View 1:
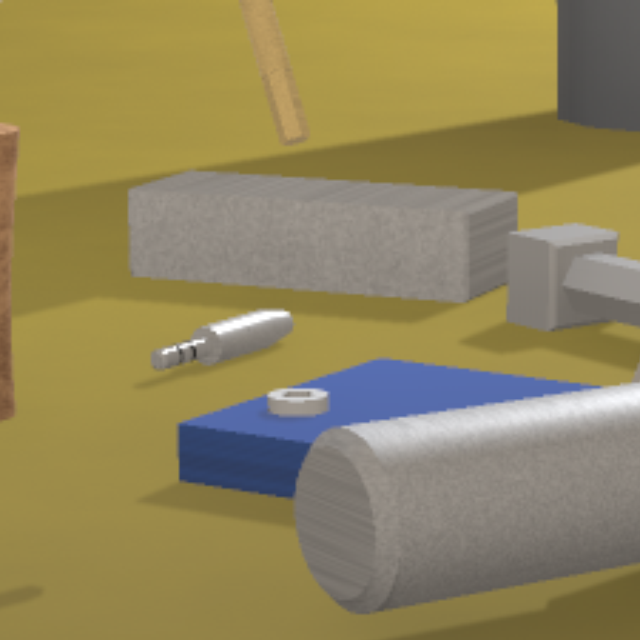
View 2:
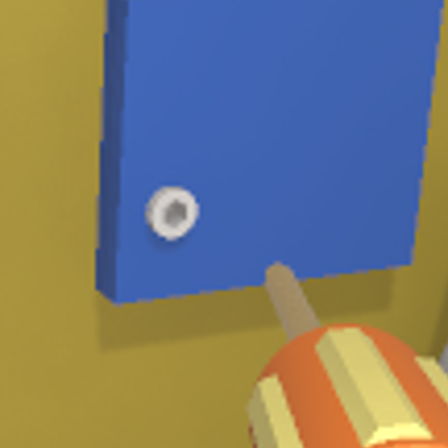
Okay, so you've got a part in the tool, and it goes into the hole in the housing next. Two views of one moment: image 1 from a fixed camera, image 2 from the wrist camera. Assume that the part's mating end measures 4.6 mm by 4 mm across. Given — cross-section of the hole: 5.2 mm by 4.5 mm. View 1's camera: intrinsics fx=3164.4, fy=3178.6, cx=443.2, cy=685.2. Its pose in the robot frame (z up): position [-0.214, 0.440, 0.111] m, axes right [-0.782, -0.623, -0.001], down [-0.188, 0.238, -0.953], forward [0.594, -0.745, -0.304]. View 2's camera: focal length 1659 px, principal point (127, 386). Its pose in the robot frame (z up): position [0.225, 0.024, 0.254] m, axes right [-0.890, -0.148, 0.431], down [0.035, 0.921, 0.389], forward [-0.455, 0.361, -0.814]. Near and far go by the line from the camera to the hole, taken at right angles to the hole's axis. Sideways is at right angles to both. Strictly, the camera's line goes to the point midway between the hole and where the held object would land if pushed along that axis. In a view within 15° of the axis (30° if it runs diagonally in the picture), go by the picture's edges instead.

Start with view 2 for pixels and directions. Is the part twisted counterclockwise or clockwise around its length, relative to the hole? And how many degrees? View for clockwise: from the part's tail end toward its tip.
Unclear from this view: somewhere between 9.0° clockwise and 35.0° counterclockwise. A closer look or another angle would help.
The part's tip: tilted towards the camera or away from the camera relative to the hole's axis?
away
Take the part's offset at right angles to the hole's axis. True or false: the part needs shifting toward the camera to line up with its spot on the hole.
False
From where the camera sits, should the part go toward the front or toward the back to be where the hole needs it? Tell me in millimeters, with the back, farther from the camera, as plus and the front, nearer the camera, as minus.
+1.5 mm
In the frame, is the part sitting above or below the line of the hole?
Above
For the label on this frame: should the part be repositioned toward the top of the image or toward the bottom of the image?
Bottom
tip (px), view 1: (296, 140)
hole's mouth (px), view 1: (297, 394)
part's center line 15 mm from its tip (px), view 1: (267, 42)
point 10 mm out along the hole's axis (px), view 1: (296, 326)
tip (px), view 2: (277, 276)
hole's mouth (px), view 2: (174, 214)
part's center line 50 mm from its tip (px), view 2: (312, 349)
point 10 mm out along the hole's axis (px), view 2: (201, 232)
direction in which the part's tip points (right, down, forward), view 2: [0.00, -0.25, 0.97]
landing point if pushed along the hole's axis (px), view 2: (171, 205)
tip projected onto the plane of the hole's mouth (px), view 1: (299, 391)
